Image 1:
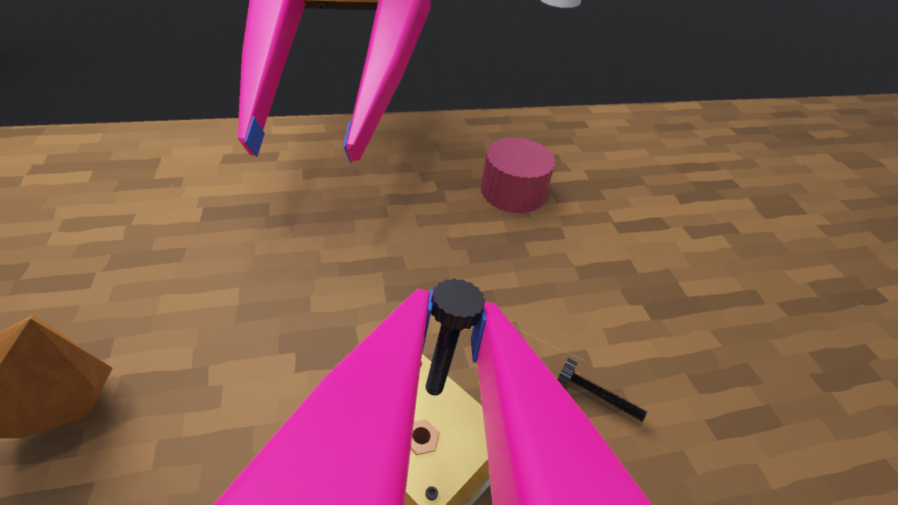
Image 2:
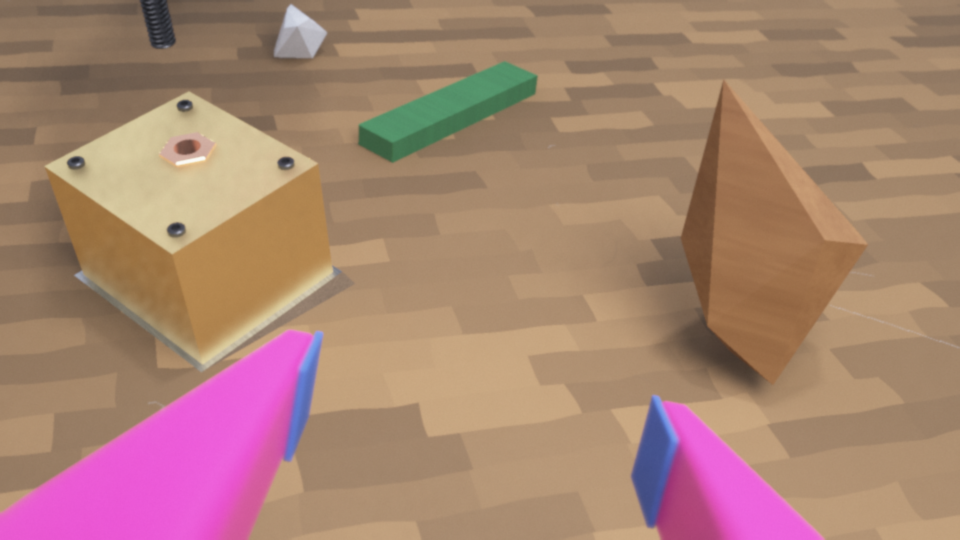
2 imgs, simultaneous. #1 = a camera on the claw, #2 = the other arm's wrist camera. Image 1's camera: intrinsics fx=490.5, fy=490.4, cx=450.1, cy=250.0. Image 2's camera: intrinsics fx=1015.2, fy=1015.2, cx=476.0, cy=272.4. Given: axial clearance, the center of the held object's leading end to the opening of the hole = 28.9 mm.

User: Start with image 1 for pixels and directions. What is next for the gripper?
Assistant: It's lined up and straight, so guide it straight in.
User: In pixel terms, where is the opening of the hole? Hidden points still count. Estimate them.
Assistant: (421, 435)
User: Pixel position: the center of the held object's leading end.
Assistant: (434, 388)
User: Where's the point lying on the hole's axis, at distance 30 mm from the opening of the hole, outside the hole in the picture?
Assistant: (435, 385)
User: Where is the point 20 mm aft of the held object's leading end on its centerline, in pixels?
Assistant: (445, 348)
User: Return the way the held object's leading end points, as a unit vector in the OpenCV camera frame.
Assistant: [-0.18, 0.76, 0.62]
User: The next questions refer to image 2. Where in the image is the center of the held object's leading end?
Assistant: (163, 43)
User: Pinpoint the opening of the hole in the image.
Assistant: (187, 147)
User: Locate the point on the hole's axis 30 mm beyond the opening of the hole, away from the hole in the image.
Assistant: (161, 39)
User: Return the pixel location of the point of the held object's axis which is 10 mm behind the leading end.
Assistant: (153, 3)
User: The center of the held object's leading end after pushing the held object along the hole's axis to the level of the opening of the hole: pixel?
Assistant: (188, 146)
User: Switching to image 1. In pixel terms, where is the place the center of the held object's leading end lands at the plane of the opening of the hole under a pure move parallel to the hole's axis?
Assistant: (420, 436)
